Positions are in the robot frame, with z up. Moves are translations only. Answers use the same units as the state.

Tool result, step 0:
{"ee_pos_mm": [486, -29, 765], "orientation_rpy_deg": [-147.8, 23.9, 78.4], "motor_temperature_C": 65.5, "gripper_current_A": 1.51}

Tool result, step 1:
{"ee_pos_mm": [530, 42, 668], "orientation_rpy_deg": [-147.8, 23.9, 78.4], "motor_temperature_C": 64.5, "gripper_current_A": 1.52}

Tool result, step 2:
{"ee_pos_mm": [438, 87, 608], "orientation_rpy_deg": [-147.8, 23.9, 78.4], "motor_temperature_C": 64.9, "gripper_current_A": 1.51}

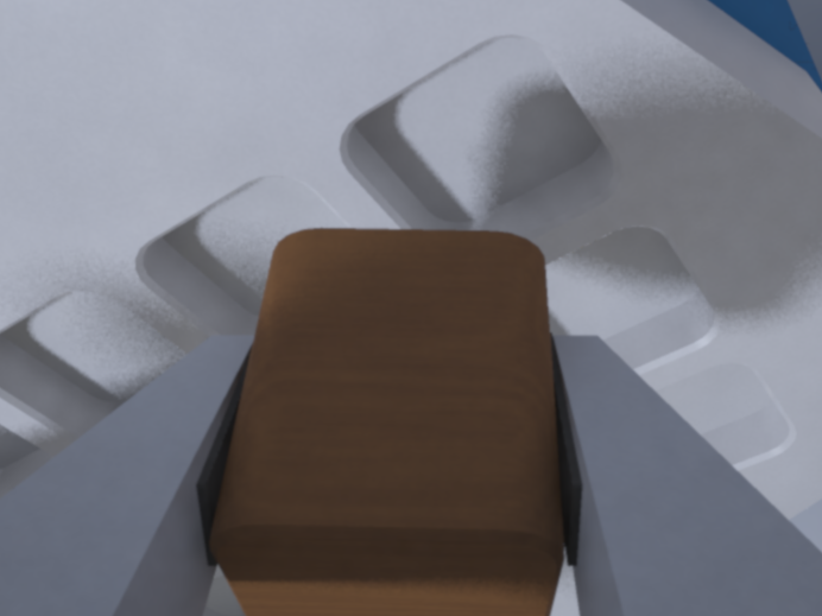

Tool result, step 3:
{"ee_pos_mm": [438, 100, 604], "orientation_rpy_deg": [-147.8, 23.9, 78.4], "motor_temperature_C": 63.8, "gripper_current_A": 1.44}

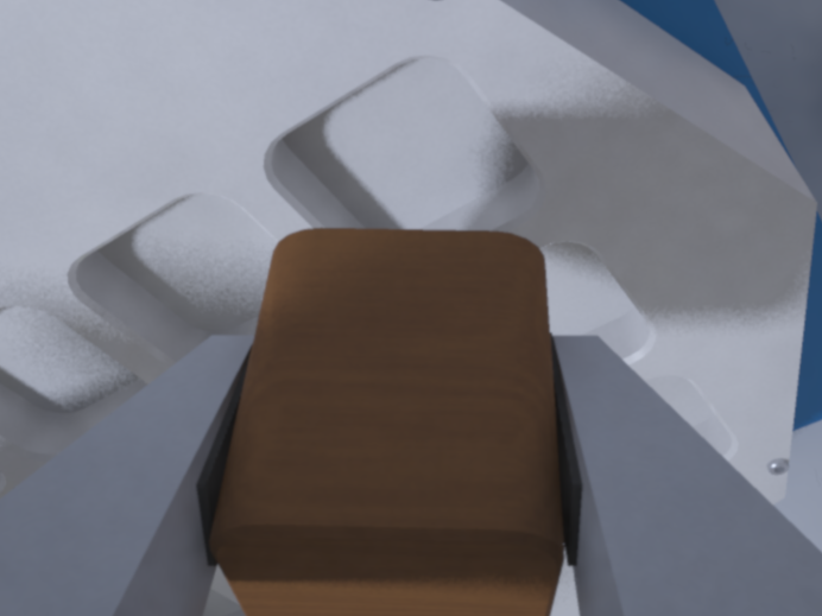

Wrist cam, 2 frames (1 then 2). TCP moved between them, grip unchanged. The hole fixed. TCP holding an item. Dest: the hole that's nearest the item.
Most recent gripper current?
1.44 A

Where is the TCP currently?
[438, 100, 604]
